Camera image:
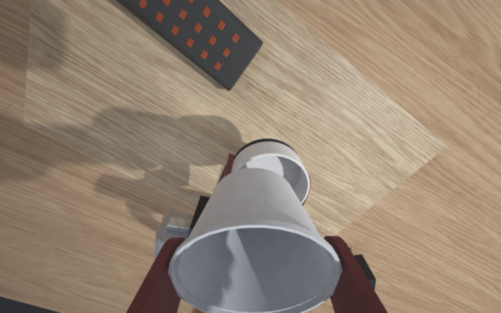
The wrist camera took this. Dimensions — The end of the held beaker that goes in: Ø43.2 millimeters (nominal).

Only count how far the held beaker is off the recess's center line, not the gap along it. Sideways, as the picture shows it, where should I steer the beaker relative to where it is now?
Further right

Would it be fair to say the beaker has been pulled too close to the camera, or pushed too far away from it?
pulled

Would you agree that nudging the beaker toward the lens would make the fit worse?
Yes

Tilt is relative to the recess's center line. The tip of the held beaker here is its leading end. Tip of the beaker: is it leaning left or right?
Right.

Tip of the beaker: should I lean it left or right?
Left.
